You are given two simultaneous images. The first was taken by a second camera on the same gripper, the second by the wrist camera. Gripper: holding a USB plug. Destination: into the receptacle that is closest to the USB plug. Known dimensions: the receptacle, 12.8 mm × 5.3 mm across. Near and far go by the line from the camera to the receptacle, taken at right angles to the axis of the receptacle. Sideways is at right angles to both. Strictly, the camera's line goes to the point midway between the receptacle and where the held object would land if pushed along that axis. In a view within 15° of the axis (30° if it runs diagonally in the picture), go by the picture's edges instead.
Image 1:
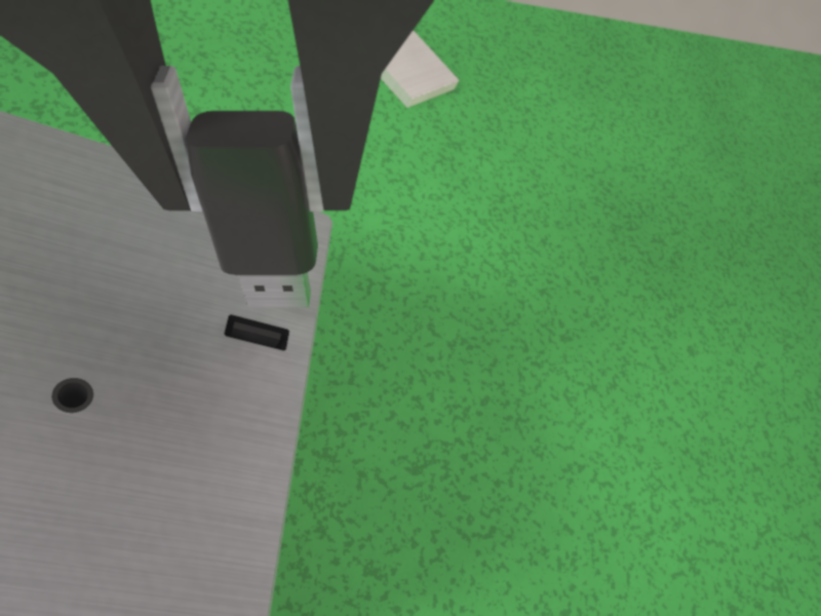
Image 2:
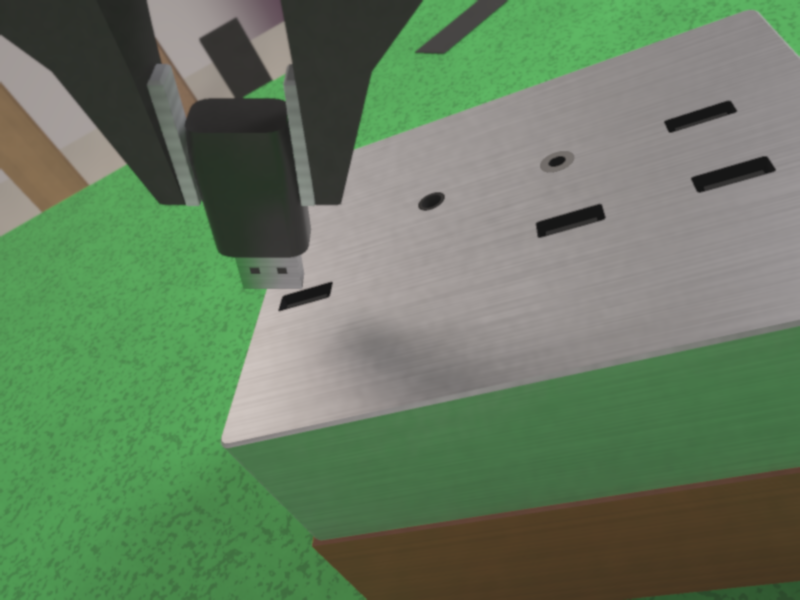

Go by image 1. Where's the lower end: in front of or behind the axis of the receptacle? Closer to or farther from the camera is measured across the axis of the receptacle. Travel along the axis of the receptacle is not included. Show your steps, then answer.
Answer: Image 1: lower end at [279, 299], receptacle at [257, 332]
Image 2: lower end at [274, 281], receptacle at [305, 296]
Let g be the gap along the axis, d the offset away from image 1's camera, and s the offset to the right in image 1
s ≈ 1.1 mm
In image 1 it looks 7.7 mm out along the axis: 0.5 g + 0.87 d - 0.01 s = 7.7
In image 2 it looks 6.1 mm out along the axis: 0.84 g - 0.4 d + 0.37 s = 6.1
Solving: g = 8.6 mm, d = 3.9 mm
Final answer: Behind

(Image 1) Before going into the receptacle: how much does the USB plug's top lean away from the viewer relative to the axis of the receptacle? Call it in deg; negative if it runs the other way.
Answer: 2

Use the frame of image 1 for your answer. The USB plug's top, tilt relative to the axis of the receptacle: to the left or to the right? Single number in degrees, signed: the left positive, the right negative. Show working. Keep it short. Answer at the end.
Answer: Lower end at [279, 299]
30 mm back along its center line: [252, 178]
If it were straight, that would be at [324, 207]
The difference has a component of 78.5 px to the left
At about 6.35 px/mm, that's 78.5 / 6.35 = 12.4 mm
Its top leans asin(12.4 / 30) = 24° that way, so its lower end points to the right
Final answer: 24

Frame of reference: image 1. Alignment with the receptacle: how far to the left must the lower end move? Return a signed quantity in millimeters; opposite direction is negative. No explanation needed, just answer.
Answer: 1.1
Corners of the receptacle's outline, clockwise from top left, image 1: [228, 313], [290, 329], [286, 351], [223, 336]
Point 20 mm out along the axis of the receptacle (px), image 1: [281, 281]
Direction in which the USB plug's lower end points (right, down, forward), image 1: [0.00, 0.64, 0.77]
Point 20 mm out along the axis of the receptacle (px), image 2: [256, 226]
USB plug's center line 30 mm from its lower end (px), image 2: [248, 163]
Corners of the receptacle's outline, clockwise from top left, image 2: [282, 295], [333, 280], [330, 297], [277, 312]
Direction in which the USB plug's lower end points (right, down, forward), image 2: [0.00, 0.64, 0.77]
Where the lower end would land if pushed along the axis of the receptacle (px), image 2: [295, 310]
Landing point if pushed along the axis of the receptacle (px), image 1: [269, 320]

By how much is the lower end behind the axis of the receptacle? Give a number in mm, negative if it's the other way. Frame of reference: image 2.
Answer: -2.1

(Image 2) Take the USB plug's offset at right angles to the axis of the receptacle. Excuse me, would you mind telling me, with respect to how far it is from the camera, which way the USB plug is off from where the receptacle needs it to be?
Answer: Too near the camera
